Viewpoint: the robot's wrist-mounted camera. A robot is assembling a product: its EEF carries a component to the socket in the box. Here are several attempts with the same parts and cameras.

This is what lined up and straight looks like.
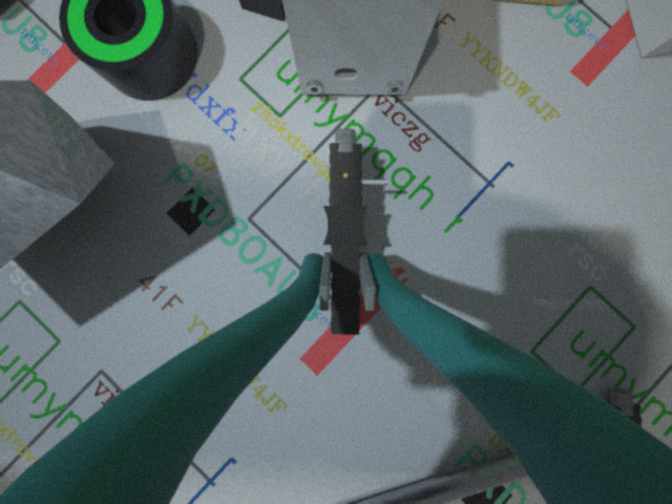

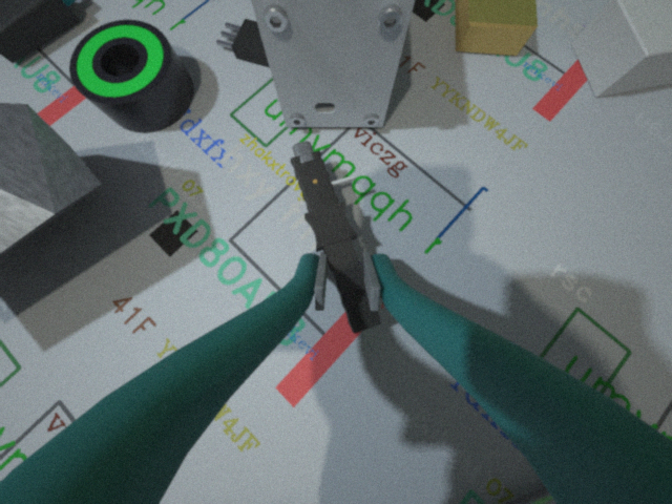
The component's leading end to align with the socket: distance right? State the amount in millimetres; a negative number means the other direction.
8.7

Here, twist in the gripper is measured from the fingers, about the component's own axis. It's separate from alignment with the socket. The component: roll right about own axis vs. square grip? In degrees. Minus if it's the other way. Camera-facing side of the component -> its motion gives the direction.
5.6

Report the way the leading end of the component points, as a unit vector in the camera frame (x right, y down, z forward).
[-0.33, -0.93, 0.17]

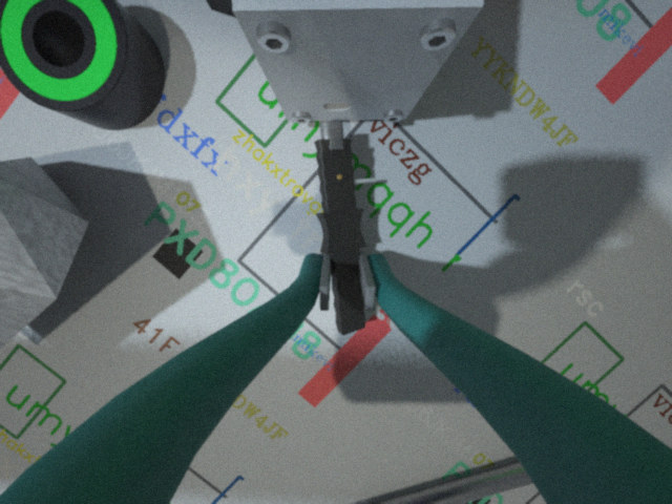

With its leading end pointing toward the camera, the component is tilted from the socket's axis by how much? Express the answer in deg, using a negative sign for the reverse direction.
5.5

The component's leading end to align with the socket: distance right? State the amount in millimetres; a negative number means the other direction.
1.7

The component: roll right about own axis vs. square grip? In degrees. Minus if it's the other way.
26.5

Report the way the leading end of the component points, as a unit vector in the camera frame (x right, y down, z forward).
[-0.10, -0.97, -0.21]

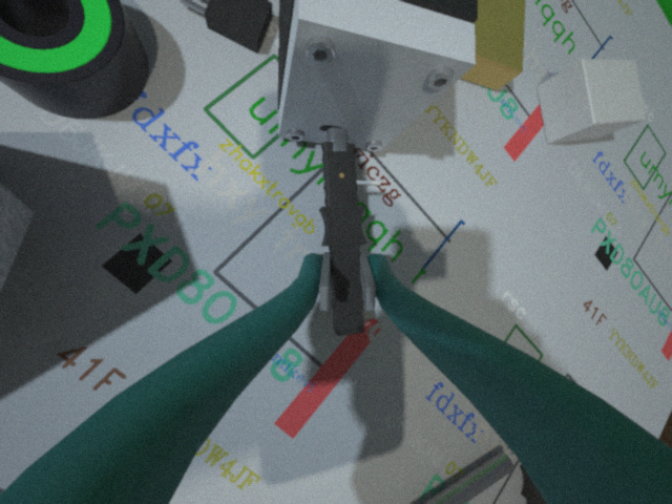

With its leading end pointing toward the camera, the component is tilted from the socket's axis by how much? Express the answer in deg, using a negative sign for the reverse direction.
1.2

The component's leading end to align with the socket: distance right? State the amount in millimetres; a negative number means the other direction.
-2.0

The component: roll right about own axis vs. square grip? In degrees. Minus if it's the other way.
16.6

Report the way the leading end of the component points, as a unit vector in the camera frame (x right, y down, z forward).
[-0.06, -1.00, 0.02]

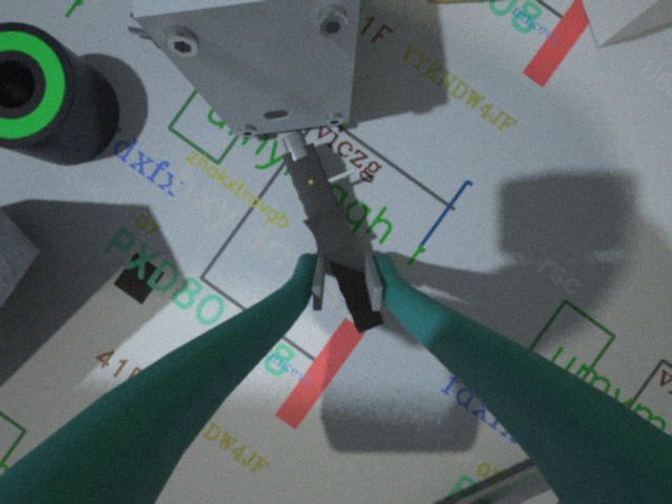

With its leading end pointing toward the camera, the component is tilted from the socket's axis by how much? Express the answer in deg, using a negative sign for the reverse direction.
3.4

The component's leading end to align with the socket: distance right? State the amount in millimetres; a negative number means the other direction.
-4.1

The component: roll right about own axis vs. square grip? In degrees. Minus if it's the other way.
2.2

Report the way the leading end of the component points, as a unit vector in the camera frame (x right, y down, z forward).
[-0.38, -0.92, -0.09]

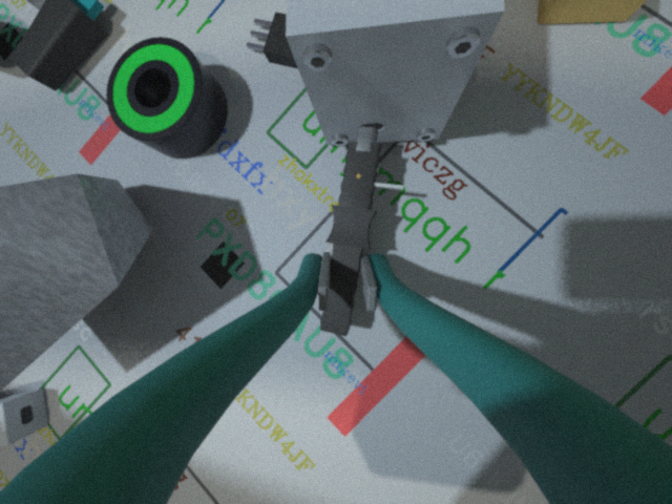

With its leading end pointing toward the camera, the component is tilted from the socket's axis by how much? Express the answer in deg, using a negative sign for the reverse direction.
3.6

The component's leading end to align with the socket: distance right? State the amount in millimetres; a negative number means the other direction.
1.4

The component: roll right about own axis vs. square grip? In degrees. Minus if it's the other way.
-12.8

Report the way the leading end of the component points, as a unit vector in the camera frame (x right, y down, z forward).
[0.16, -0.99, -0.04]

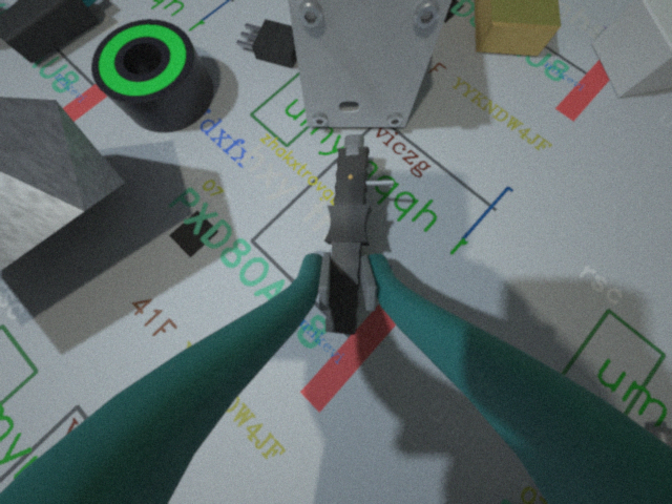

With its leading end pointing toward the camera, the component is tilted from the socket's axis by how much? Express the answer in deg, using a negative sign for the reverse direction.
3.5

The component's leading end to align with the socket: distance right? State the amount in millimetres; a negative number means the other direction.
-1.9

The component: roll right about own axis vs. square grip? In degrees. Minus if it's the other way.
-13.5

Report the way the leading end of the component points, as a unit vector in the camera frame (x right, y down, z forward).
[0.08, -0.99, 0.15]

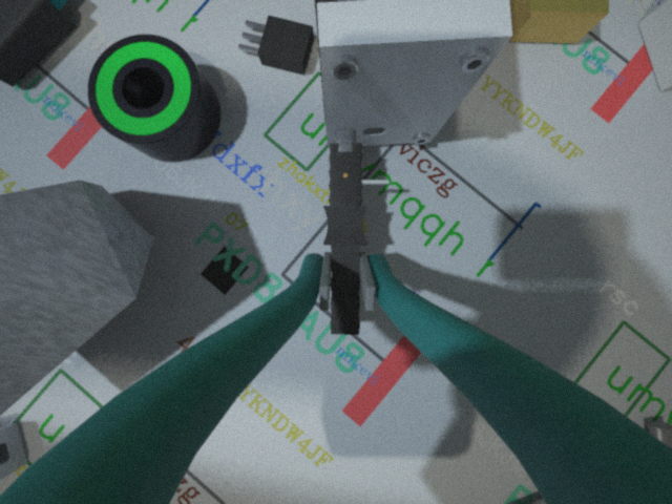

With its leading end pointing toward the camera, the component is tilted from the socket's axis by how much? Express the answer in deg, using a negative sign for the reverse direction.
-0.6

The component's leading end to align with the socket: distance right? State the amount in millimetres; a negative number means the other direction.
10.1

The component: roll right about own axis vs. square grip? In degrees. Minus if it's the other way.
-1.5

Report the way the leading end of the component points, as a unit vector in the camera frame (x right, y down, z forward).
[0.00, -1.00, 0.05]
